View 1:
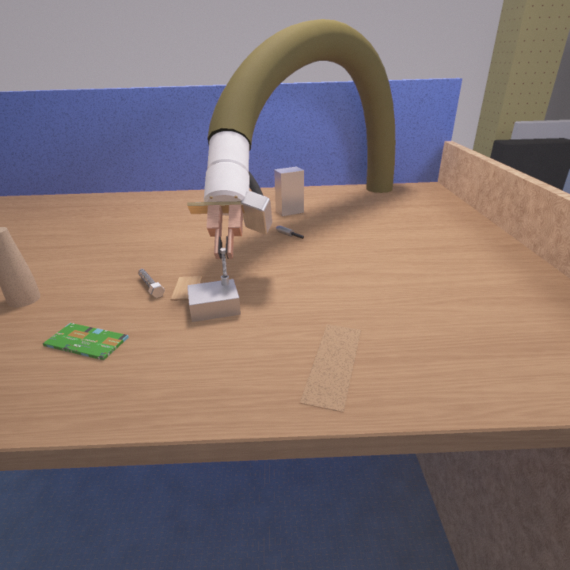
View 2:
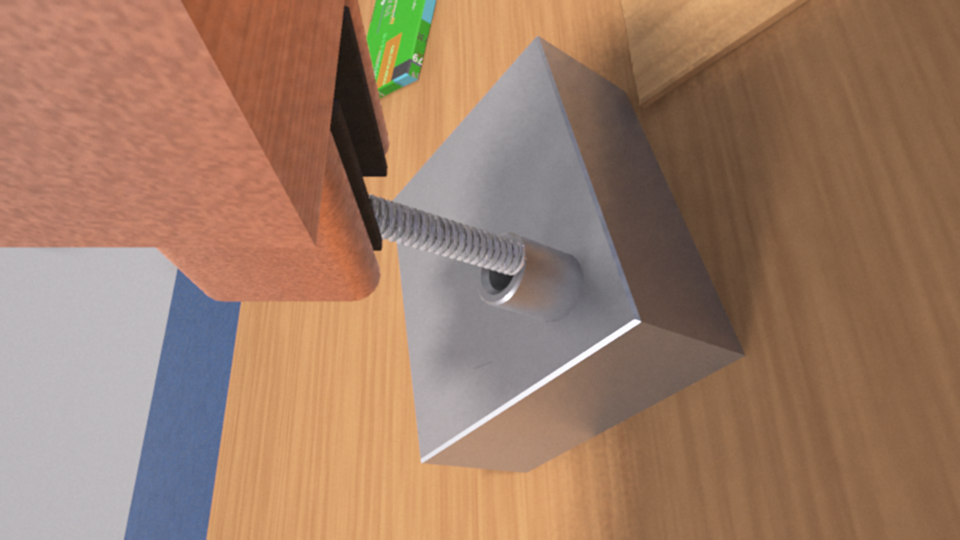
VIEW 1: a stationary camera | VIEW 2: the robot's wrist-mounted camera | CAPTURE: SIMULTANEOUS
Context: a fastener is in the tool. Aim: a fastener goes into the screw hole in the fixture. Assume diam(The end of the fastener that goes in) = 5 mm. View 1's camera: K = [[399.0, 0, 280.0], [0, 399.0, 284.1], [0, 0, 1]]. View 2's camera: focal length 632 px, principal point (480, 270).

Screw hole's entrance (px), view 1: (224, 276)
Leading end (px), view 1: (225, 274)
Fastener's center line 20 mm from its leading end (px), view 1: (224, 262)
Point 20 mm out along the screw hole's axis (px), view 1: (223, 263)
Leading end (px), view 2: (515, 258)
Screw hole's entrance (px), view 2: (498, 267)
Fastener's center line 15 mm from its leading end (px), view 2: (426, 231)
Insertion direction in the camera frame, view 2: [0.78, 0.25, 0.58]
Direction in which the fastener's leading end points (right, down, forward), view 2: [0.79, 0.22, 0.58]
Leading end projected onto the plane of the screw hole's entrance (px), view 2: (516, 259)
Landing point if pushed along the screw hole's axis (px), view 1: (225, 275)
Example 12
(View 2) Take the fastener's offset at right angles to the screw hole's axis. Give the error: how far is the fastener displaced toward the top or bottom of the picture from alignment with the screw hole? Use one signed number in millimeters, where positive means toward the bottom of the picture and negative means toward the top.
-2.0 mm
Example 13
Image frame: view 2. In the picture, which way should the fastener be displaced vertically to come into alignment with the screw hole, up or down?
Down
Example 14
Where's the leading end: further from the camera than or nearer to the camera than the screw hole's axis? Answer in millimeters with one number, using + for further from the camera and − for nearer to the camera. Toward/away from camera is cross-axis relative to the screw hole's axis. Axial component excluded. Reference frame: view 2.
-3.4
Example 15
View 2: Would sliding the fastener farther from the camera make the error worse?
No
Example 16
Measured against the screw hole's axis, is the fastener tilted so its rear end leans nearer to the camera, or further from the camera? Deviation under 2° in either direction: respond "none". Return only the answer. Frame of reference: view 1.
none
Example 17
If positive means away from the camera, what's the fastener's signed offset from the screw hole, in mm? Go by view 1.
+3.8 mm
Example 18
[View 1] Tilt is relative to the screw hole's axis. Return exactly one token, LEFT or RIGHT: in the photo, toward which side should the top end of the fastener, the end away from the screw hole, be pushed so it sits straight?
LEFT
